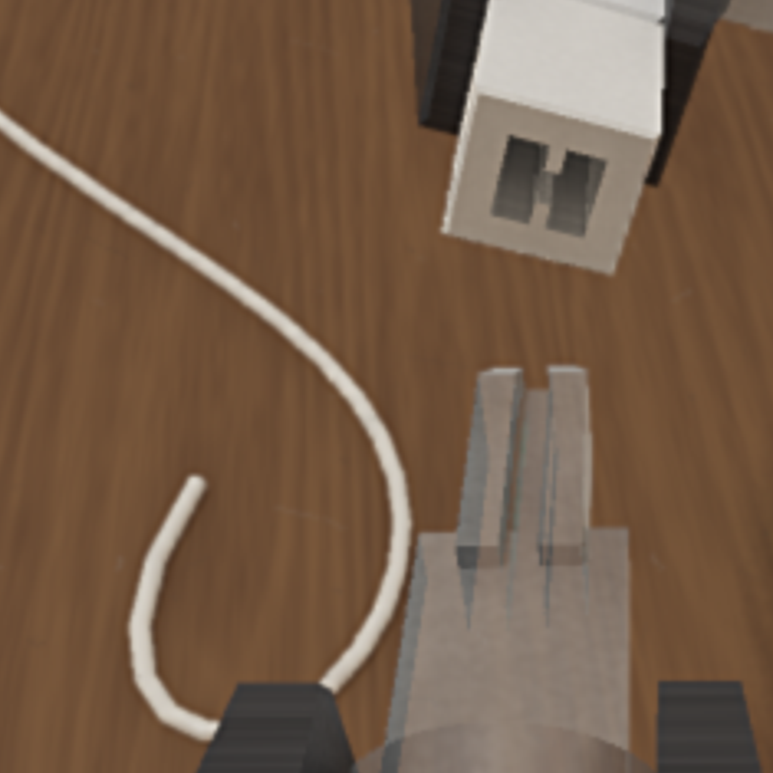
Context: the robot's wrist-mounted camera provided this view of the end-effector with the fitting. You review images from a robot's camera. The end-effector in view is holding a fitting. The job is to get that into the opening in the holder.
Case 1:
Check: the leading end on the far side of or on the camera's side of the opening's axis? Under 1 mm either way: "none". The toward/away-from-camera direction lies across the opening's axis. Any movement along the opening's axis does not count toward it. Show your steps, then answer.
Leading end at (538, 400), opening at (547, 188)
Gap along the axis ≈ 26.2 mm
Pushed straight in, it lands at (562, 158)
Its miss has a component of 31.3 px towards the camera
Scale that way ≈ 11.0 px/mm
Offset = 31.3 / 11.0 = 2.8 mm
Final answer: Camera's side

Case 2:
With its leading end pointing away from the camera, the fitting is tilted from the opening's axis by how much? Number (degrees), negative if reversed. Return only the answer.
8

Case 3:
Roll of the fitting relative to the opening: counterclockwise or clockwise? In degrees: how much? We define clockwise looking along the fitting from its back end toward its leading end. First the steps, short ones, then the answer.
Across its leading end, its midline runs from (499, 401) to (577, 399)
Matched to the opening, that would run from (499, 391) to (576, 408)
So it's rolled about 18° counterclockwise
Final answer: Counterclockwise, 18°

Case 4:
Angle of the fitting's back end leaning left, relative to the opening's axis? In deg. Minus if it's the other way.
-1
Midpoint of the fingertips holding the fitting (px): (509, 767)
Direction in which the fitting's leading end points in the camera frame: [-0.03, -0.67, 0.74]
